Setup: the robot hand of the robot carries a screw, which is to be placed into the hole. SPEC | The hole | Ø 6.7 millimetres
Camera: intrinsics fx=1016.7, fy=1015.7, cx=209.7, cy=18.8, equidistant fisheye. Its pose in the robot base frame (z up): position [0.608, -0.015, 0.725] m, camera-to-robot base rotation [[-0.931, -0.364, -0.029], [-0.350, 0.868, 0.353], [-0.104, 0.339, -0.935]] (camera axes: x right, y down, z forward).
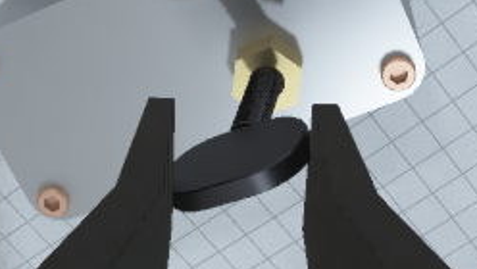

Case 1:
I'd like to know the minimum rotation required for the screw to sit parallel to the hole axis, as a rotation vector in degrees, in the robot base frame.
[5, -4, 0]
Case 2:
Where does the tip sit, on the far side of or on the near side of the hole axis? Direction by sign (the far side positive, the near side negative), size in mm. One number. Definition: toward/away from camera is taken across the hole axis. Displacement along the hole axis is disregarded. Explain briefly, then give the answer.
Tip at (265, 81), hole at (266, 82)
Gap along the axis ≈ 3.8 mm
Pushed straight in, it lands at (267, 73)
Its miss has a component of 9.2 px to the near side
Scale that way ≈ 5.03 px/mm
Offset = 9.2 / 5.03 = 1.8 mm
So: -1.8
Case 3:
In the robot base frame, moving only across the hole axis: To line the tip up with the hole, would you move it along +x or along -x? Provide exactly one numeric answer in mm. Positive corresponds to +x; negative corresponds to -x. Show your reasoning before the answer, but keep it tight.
Move right ≈ 0.2 mm, along [-0.97, -0.26, 0.00]
Move to the far side ≈ 1.8 mm, along [-0.26, 0.97, 0.00]
x: 0.2 × -0.97 + 1.8 × -0.26 = -0.7 mm
So: -0.7
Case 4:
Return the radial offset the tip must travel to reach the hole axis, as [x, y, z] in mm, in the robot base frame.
[-0.6, 1.7, 0.0]
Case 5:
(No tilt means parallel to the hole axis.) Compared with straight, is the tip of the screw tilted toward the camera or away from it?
The tip is tilted 4° toward the camera.
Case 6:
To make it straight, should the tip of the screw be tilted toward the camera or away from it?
The tip should be tilted 4° away from the camera.
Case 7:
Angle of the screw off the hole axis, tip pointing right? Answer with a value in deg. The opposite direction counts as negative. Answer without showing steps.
5
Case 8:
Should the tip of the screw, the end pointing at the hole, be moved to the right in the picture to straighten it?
No
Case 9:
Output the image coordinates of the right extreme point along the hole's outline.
(284, 85)
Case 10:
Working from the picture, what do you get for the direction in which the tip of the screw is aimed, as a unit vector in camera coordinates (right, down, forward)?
[0.20, -0.39, 0.90]
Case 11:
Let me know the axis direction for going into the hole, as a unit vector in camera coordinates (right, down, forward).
[0.10, -0.34, 0.94]
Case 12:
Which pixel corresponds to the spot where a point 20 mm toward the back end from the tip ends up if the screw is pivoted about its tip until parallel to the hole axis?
(259, 130)
